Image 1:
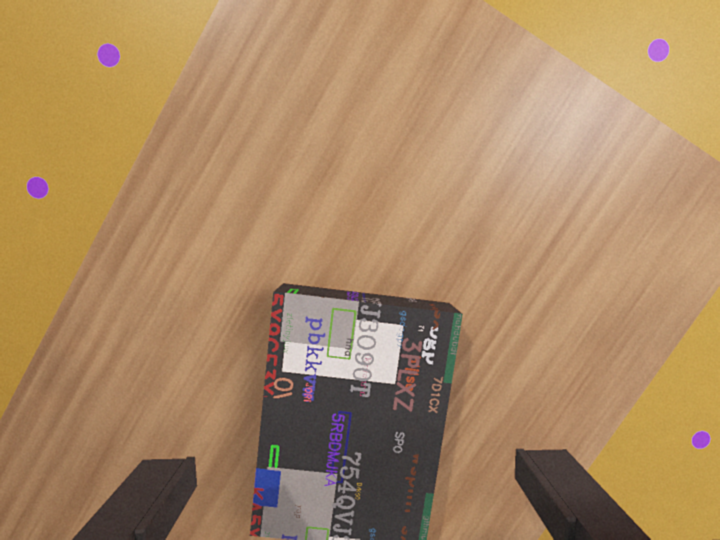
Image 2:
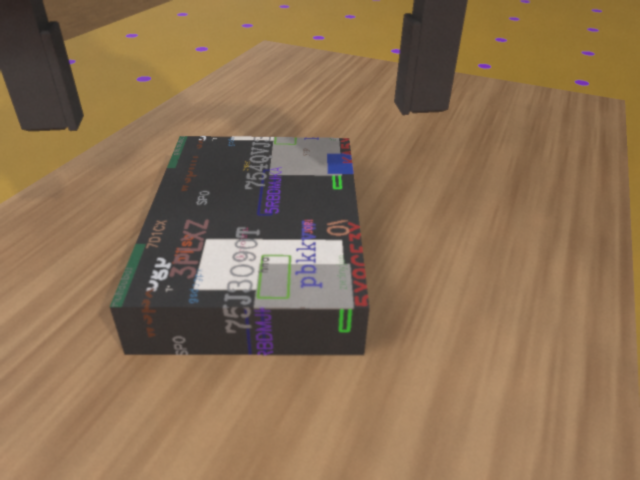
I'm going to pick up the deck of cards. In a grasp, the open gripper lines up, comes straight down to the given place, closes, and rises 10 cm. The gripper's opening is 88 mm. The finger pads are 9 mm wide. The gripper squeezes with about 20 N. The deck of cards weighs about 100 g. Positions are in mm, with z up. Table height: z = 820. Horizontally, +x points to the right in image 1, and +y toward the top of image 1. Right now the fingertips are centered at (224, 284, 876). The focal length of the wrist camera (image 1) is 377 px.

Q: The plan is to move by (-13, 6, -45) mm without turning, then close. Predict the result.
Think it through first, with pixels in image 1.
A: Open fingertips: (209, 382) and (434, 377)
Their height above the table: 11 mm
Way in: a finger hits the deck of cards at (440, 376).
Answer: A finger hits the deck of cards on the way in.

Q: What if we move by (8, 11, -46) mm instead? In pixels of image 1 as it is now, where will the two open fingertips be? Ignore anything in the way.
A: (265, 367) and (487, 362)
